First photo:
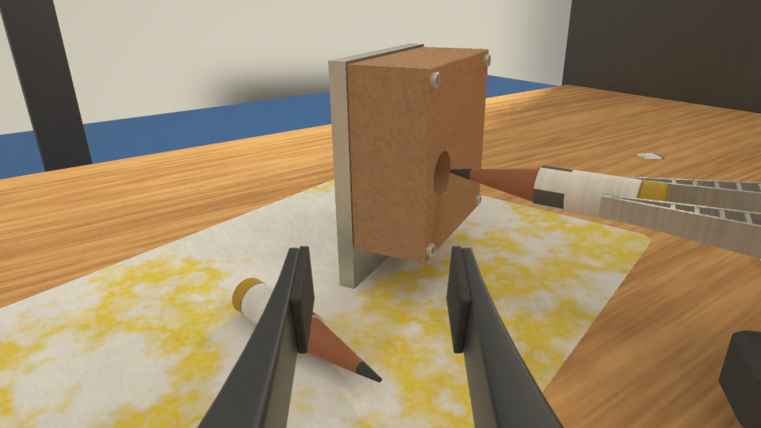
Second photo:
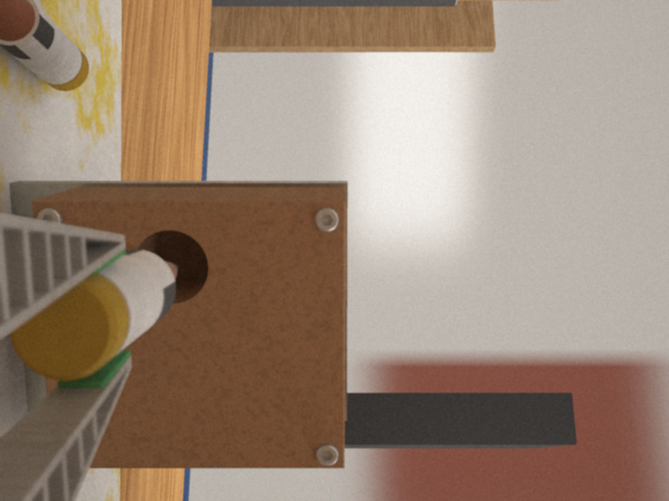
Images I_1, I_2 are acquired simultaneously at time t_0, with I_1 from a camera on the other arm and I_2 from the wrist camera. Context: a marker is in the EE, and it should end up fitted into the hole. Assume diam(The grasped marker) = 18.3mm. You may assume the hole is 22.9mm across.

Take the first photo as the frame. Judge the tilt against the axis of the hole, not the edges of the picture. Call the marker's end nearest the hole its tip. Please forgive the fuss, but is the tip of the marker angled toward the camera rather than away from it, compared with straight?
No
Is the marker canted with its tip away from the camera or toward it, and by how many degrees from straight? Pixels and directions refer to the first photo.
Tip away from the camera, 6°
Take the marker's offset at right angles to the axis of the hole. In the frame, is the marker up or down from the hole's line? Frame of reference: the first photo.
It's up from the line in the frame.
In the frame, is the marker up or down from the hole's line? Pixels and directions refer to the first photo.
It's up from the line in the frame.
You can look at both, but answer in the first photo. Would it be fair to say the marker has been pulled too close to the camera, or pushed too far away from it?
pulled
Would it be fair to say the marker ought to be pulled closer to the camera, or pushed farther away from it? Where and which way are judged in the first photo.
pushed
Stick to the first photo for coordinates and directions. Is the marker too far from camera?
No
